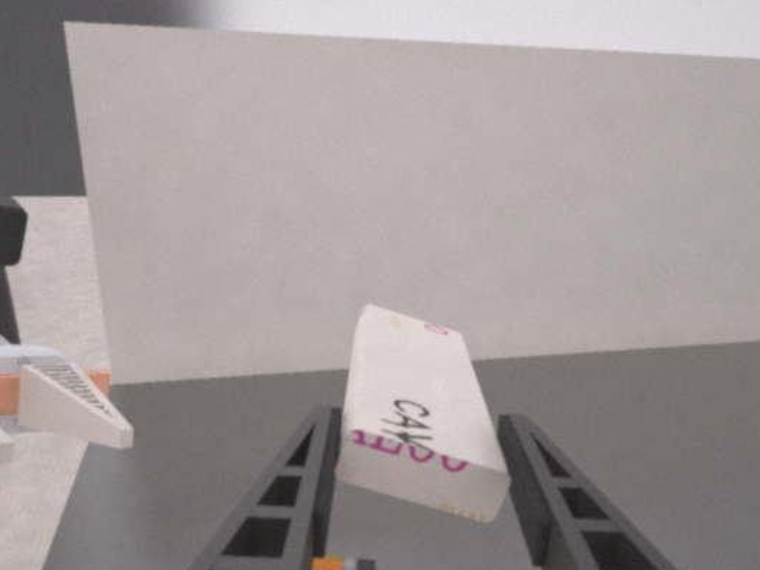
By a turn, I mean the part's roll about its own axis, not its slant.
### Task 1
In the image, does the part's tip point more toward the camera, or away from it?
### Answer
away
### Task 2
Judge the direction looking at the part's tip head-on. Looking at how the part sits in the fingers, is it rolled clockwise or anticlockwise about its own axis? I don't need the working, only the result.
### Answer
anticlockwise
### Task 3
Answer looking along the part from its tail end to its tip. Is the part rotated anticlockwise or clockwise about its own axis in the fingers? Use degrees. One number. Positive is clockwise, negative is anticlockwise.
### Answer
+16
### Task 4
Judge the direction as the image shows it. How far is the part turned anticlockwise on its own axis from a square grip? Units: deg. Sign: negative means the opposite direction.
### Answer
-16
